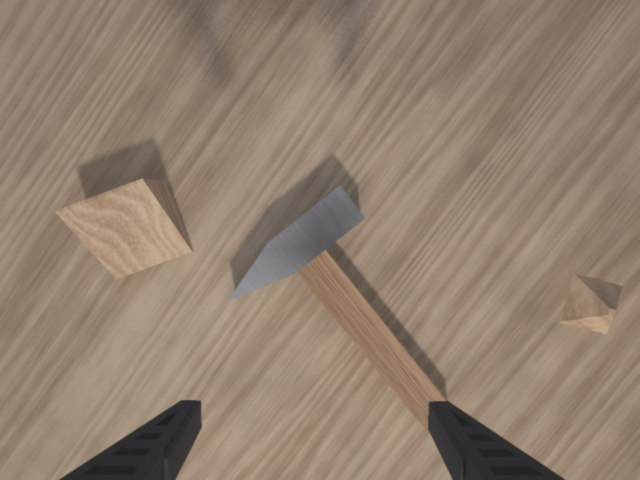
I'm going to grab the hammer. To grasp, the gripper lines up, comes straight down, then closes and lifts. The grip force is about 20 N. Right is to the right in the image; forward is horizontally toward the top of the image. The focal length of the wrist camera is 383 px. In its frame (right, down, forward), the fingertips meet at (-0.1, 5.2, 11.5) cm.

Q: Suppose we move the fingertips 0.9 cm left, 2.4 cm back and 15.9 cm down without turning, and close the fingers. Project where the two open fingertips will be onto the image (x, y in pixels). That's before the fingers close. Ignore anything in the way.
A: (256, 322) and (351, 322)

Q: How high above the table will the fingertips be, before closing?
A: 0.6 cm

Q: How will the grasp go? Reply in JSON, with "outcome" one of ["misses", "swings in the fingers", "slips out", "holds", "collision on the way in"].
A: {"outcome": "collision on the way in"}

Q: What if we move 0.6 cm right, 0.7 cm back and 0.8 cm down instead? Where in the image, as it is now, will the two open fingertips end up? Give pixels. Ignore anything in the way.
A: (229, 420) and (438, 421)

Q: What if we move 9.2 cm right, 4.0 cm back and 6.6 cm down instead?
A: (435, 415) and (575, 416)

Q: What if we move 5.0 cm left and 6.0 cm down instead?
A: (131, 341) and (281, 341)
